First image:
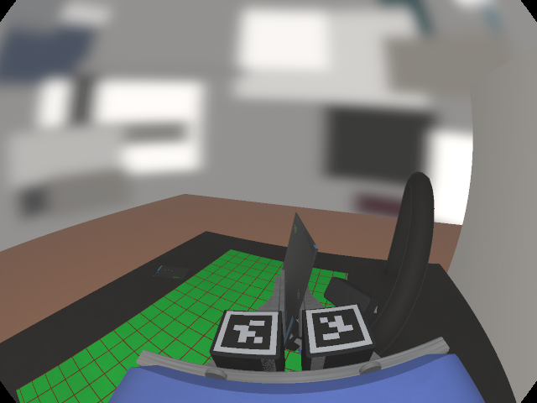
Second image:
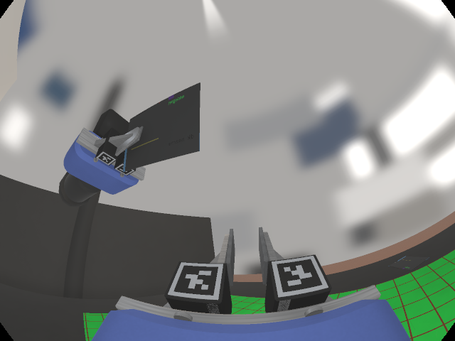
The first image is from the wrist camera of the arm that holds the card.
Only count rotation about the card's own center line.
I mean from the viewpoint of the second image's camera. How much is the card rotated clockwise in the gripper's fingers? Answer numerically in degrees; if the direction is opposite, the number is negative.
-15.9
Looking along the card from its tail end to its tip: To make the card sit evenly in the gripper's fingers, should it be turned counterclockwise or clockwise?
Counterclockwise
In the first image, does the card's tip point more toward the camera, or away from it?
Away
